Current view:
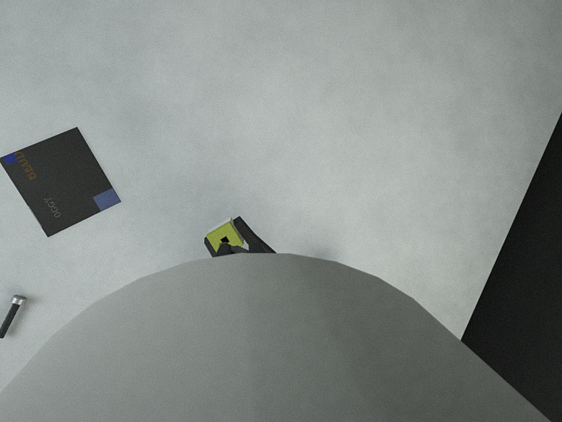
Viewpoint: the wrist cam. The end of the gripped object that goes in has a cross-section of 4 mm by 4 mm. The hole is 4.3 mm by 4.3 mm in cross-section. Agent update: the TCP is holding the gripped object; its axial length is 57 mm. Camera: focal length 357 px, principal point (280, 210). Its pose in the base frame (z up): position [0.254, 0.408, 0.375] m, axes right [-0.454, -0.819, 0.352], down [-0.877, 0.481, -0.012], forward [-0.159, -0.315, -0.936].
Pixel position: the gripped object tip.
(222, 245)

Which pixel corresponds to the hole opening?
(224, 240)

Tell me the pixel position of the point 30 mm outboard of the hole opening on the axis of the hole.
(221, 251)

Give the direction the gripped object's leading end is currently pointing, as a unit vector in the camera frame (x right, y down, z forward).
[-0.33, -0.01, 0.94]

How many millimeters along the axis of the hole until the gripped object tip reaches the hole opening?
Hard to tell from nearly end-on: roughly 0 to 25 mm. A side view would settle it.

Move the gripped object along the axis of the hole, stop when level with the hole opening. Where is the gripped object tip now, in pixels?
(224, 239)

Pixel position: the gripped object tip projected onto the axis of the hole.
(223, 247)

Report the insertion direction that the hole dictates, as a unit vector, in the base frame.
[0.01, -0.30, -0.95]

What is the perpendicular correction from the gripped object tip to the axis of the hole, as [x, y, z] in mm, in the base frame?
[-1.0, 0.3, -0.1]

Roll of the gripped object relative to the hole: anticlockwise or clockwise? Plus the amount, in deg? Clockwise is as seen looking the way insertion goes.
Can't tell exactly from this view: probably between 36 degrees clockwise and 4 degrees anticlockwise. I'd look again from closer, or from another side.

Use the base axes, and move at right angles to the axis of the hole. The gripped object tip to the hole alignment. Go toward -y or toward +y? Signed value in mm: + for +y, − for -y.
0.3

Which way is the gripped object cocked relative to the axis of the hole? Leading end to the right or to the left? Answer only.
Left

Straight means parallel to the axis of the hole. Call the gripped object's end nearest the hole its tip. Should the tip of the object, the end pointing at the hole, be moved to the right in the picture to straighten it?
Yes

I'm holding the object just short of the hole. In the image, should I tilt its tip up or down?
Up

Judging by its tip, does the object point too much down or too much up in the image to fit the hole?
down

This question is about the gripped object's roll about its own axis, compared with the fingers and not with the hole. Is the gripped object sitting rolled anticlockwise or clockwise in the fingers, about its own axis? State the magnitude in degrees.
Hard to tell from this view: probably between 4 degrees clockwise and 35 degrees anticlockwise. A closer look or another angle would help.

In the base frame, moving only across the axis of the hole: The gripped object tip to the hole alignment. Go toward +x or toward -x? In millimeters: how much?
1.0 mm -x

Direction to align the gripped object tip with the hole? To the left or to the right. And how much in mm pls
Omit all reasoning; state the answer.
0.1 mm right

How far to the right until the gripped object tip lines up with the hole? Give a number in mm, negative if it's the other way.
0.1

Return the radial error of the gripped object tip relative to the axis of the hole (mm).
1.0
